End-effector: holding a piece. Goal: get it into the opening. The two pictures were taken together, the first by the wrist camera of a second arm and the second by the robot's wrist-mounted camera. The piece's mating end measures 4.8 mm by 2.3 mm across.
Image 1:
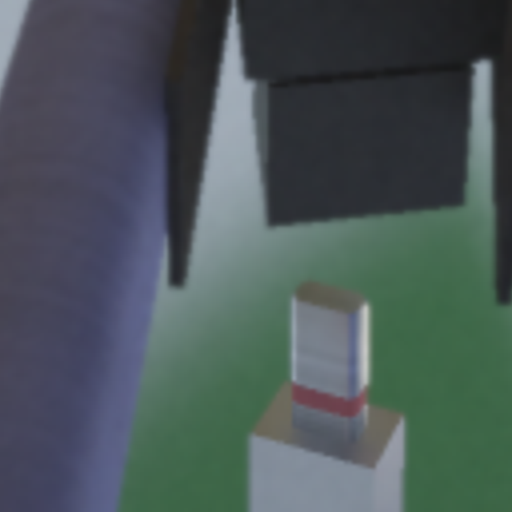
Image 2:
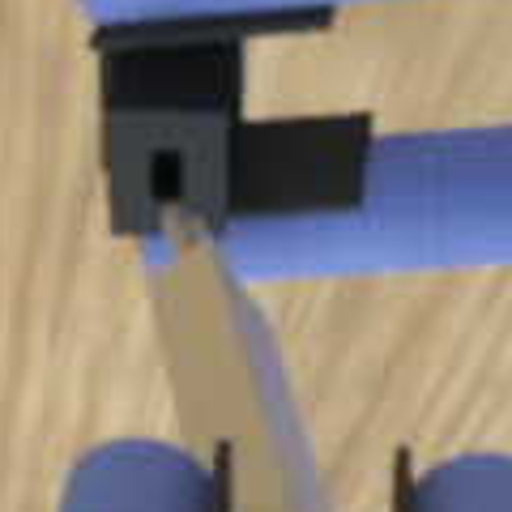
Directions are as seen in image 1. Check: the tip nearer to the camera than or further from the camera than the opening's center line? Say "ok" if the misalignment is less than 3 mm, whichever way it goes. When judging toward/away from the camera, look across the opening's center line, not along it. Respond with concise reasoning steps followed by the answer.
Image 1: tip at (329, 296), opening at (355, 160)
Image 2: tip at (185, 224), opening at (166, 176)
Let g be the gap along the axis, d the offset away from image 1's camera, and s the offset to the right in image 1
s ≈ -1.4 mm
In image 1 it looks 8.4 mm out along the axis: 0.74 g - 0.68 d - 0.01 s = 8.4
In image 2 it looks 1.7 mm across the axis (right is positive): -0.98 d + 0.22 s = 1.7
Solving: g = 9.4 mm, d = -2.0 mm
Answer: ok
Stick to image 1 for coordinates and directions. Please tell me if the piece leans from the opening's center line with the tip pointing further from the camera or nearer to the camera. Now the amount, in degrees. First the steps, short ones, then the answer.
Tip at (329, 296)
10 mm back along its center line: (328, 429)
If it were straight, that would be at (325, 407)
The difference has a component of 23.4 px nearer to the camera
At about 13.03 px/mm, that's 23.4 / 13.03 = 1.8 mm
Its rear end leans asin(1.8 / 10) = 10° that way, so its tip points further from the camera
Answer: further, 10°
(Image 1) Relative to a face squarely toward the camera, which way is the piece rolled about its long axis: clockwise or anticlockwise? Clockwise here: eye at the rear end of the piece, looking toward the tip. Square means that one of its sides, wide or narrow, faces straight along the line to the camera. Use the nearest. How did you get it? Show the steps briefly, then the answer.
Across its tip, its midline runs from (295, 288) to (363, 305)
Square to the camera, that would run from (291, 297) to (366, 295)
So it's rolled about 23° anticlockwise
Answer: anticlockwise
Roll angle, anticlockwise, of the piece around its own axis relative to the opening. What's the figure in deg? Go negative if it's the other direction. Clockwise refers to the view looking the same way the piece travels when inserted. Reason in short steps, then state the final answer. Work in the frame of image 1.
Across its tip, its midline runs from (295, 288) to (363, 305)
Matched to the opening, that would run from (291, 300) to (366, 292)
So it's rolled about 31° anticlockwise
Answer: +31
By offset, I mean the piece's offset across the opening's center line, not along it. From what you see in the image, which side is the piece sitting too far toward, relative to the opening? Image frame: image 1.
The left
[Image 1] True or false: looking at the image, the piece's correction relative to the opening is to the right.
True
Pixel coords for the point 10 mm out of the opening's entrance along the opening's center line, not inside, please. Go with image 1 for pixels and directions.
(351, 278)
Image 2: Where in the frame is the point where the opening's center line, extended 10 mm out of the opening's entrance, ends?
(162, 246)
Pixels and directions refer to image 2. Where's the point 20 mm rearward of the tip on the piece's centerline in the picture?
(232, 388)
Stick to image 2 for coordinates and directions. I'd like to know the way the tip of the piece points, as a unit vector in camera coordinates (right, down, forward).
[-0.26, -0.52, 0.82]
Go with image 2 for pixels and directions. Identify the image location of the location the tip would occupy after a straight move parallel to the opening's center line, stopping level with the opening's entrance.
(188, 159)
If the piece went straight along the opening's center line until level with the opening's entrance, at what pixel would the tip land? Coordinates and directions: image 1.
(332, 183)
